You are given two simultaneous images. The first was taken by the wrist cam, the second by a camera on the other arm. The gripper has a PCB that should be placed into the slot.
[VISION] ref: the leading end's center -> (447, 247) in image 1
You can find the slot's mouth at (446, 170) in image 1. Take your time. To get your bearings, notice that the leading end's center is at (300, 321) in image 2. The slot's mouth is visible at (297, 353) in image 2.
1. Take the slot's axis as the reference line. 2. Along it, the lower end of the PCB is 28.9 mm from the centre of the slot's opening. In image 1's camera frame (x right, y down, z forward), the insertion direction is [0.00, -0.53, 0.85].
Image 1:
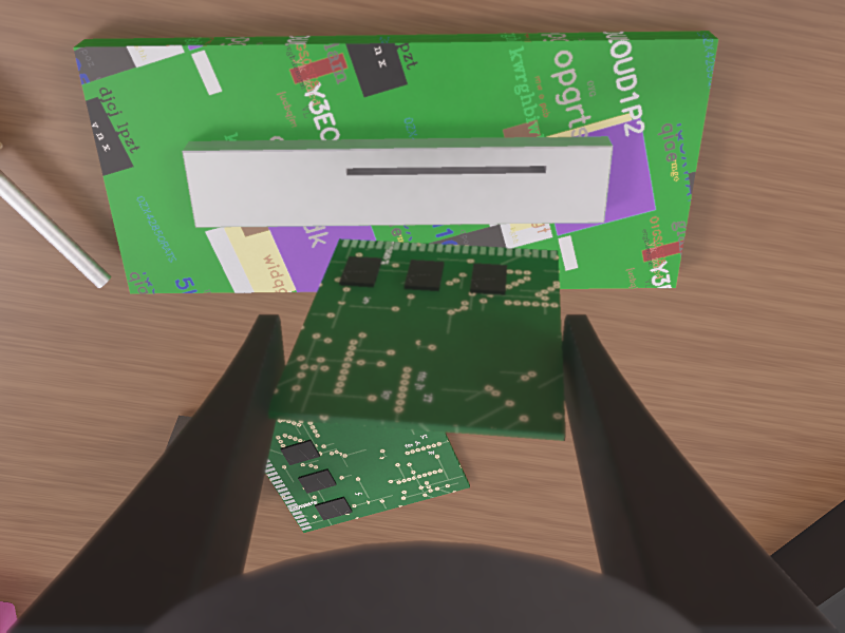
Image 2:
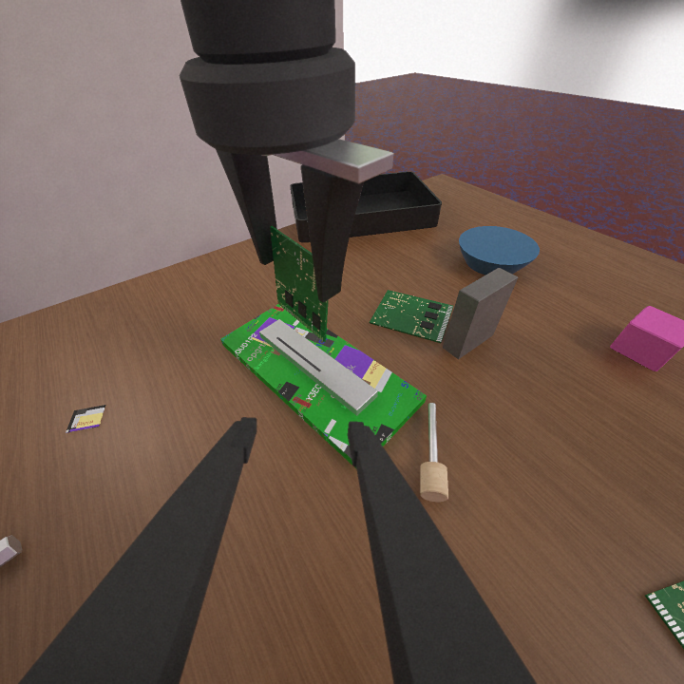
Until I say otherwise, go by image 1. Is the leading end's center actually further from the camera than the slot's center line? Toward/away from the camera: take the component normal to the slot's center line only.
yes
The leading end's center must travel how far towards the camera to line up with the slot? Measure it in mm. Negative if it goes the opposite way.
7.0
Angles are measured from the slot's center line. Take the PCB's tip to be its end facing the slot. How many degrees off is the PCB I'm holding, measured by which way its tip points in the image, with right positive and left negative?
7°
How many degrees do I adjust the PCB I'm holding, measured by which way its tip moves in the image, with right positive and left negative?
-7°
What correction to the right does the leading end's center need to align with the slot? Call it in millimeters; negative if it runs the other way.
0.8
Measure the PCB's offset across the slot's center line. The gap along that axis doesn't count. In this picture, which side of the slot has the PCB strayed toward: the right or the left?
It has strayed toward the left.
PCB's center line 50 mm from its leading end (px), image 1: (422, 376)
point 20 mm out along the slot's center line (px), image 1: (448, 203)
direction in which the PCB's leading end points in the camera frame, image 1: [0.11, -0.55, 0.83]
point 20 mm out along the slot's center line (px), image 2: (294, 335)
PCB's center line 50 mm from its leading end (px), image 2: (299, 264)
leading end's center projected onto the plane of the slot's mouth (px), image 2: (304, 348)
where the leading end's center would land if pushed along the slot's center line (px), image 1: (444, 196)
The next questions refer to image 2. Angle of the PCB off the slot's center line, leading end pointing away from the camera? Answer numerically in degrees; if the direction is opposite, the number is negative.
5
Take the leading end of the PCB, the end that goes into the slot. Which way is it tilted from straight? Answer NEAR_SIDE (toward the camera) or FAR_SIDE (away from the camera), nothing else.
FAR_SIDE
